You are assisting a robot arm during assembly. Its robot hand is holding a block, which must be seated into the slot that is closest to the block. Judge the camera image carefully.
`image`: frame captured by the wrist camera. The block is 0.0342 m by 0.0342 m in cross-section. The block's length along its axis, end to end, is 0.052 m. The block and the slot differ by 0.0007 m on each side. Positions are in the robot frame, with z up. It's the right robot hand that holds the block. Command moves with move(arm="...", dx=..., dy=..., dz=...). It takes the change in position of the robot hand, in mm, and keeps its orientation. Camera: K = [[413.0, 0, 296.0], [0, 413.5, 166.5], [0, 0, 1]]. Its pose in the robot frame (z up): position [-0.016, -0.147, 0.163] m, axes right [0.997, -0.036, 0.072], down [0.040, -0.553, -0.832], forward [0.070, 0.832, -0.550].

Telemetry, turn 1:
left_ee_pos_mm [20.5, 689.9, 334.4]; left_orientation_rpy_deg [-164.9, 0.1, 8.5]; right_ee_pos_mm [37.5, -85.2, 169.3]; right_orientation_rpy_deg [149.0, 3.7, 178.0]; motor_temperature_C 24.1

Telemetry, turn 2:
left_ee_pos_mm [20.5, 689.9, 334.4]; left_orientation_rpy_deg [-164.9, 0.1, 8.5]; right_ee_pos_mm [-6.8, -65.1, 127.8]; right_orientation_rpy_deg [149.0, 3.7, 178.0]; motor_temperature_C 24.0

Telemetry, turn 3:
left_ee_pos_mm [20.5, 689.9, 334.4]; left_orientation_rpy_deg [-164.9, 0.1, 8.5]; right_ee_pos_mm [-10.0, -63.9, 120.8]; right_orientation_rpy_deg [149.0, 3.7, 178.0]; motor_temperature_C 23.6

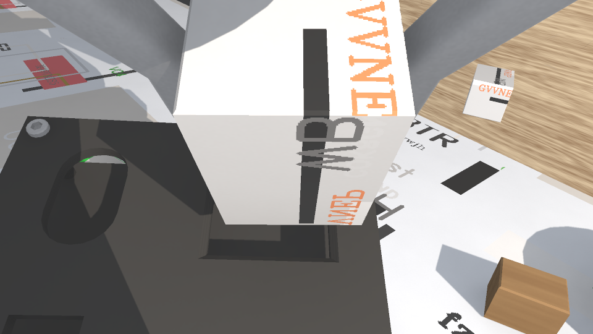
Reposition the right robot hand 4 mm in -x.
move(arm="right", dx=-4.0, dy=0.0, dz=0.0)
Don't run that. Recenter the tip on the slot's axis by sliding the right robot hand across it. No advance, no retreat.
move(arm="right", dx=-5.6, dy=-0.3, dz=-0.1)
